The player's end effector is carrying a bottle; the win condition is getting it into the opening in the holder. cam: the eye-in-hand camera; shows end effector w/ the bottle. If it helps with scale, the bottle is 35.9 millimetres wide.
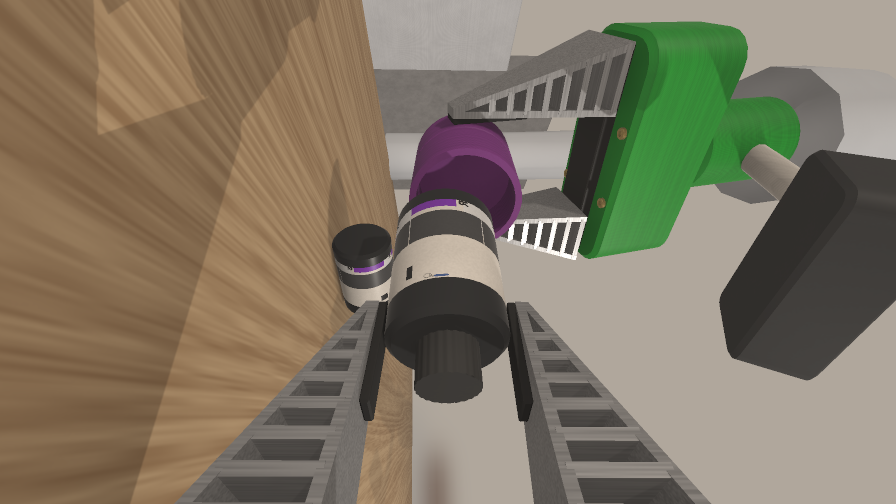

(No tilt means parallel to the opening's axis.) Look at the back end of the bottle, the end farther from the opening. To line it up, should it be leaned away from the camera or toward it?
Toward it

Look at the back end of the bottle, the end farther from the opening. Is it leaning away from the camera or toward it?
Away
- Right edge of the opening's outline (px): (515, 201)

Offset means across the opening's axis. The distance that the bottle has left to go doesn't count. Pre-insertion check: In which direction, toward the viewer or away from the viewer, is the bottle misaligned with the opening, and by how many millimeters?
Away from the viewer, 5.3 mm
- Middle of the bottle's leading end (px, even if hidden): (445, 224)
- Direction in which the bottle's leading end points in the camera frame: [-0.02, -0.70, 0.71]
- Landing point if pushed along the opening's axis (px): (445, 214)
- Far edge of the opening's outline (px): (465, 242)
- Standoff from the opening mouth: 7.2 mm
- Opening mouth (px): (465, 202)
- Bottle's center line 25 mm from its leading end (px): (446, 272)
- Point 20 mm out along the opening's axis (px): (467, 231)
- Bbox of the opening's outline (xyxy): [415, 155, 515, 242]
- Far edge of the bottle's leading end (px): (446, 253)
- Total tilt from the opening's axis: 7.1°
